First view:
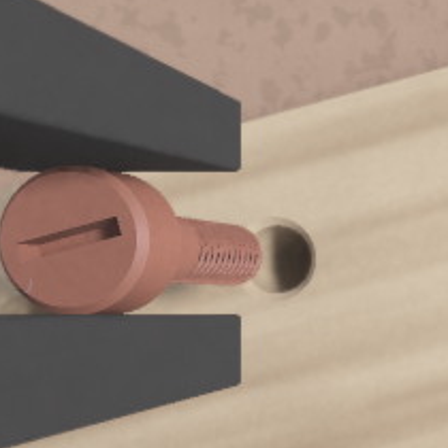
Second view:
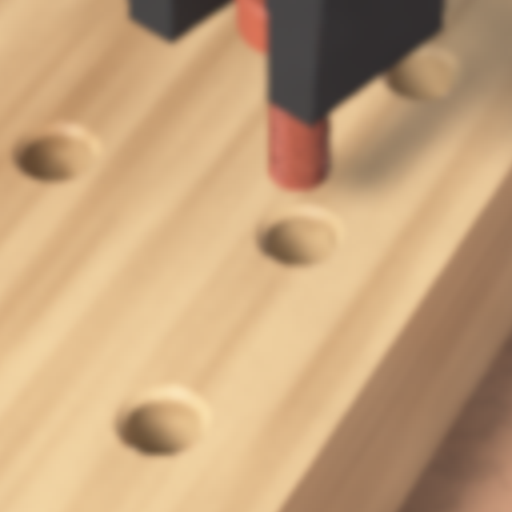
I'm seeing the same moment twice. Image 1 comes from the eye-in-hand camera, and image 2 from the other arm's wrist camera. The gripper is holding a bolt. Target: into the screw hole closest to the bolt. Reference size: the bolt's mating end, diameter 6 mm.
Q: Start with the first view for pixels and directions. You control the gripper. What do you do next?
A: It's lined up and straight, so slide it straight in.
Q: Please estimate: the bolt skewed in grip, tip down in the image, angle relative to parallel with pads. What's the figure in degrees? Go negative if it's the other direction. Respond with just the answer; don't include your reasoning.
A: 0
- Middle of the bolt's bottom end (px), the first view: [232, 255]
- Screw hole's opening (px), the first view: [273, 258]
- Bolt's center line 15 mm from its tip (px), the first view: [139, 246]
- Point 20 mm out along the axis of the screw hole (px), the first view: [161, 248]
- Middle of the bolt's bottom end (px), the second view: [299, 172]
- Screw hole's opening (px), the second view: [300, 235]
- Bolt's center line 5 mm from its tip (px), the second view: [299, 134]
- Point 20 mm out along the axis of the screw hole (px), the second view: [299, 79]
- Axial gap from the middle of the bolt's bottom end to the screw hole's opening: 0.82 cm
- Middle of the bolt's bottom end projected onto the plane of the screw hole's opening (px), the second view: [299, 235]
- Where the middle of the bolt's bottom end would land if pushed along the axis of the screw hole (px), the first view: [274, 259]
